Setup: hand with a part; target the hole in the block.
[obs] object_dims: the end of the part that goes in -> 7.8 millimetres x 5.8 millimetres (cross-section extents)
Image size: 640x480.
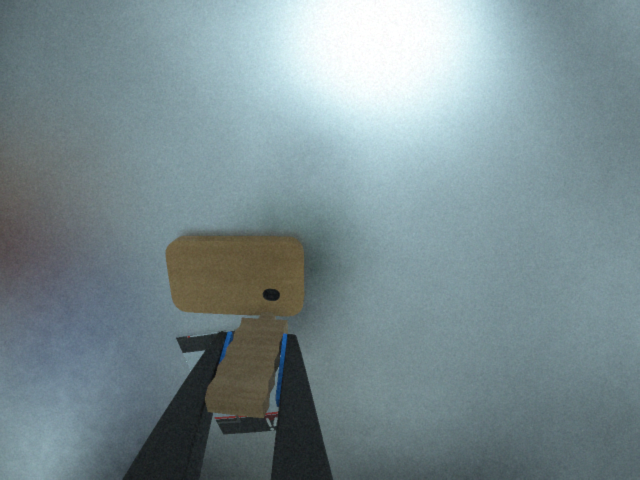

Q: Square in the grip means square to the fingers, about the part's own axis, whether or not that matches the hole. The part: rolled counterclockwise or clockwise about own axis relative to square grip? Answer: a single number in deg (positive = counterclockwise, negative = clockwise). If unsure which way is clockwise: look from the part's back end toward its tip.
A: 0

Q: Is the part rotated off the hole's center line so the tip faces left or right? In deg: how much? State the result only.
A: Right, 2°

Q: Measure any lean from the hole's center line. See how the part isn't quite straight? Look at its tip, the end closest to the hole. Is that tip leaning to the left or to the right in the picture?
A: Right

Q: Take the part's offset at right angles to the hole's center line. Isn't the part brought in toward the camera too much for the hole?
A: No

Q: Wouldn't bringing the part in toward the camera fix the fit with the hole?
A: Yes

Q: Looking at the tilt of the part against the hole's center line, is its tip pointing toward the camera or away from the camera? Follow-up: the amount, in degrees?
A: Toward, 1°
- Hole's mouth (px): (271, 294)
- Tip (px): (267, 317)
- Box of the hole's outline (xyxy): [263, 289, 279, 300]
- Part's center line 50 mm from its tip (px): (242, 385)
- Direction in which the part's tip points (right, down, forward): [0.06, -0.30, 0.95]
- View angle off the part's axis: 32°
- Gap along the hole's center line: 11.5 mm
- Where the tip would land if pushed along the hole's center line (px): (271, 305)
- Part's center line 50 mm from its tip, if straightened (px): (248, 386)
